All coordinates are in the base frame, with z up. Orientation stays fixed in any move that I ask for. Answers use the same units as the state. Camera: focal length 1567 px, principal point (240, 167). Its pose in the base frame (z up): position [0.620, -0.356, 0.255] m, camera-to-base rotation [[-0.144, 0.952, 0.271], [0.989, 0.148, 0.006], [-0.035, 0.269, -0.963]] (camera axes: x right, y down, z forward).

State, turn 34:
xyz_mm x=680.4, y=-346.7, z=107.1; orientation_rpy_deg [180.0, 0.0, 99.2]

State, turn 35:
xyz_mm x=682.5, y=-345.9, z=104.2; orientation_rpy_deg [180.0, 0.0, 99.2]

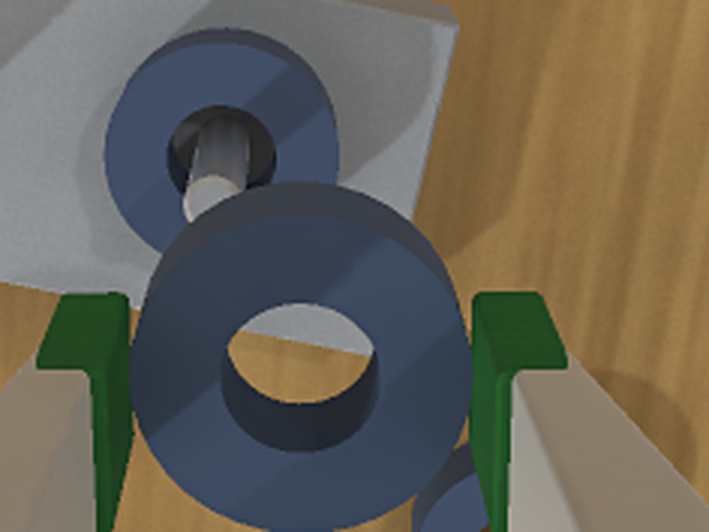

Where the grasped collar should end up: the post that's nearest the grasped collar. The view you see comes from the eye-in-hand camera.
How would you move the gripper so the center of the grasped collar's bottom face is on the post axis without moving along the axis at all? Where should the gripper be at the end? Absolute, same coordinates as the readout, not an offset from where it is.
x=681.9, y=-357.7, z=104.2

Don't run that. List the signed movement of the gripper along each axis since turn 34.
x=2.1, y=0.8, z=-2.9

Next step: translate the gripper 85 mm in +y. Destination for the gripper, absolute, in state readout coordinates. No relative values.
x=682.5, y=-260.9, z=104.2
